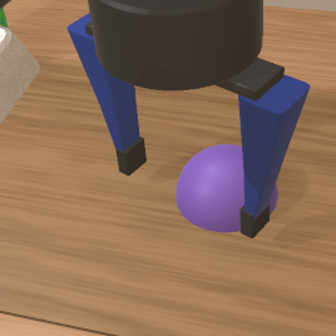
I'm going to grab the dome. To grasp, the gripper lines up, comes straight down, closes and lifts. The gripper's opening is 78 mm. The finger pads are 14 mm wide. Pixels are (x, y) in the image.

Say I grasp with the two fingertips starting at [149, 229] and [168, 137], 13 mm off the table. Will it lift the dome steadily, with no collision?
No.
